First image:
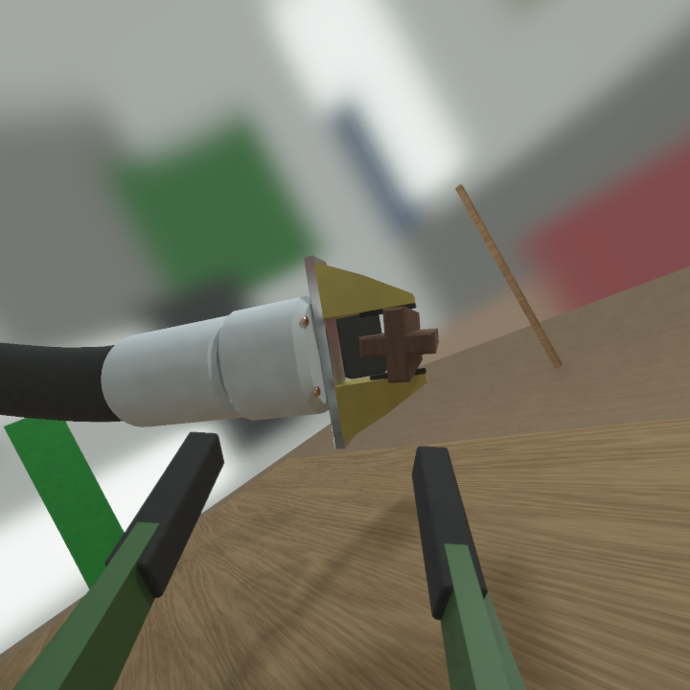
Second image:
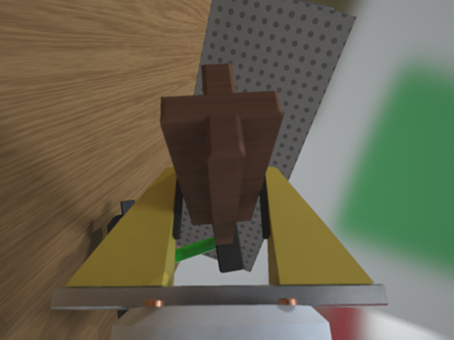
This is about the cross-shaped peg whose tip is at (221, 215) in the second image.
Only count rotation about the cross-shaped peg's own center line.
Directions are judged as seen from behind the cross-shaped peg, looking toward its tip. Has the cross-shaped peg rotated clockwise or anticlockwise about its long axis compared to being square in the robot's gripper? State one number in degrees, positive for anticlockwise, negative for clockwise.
5
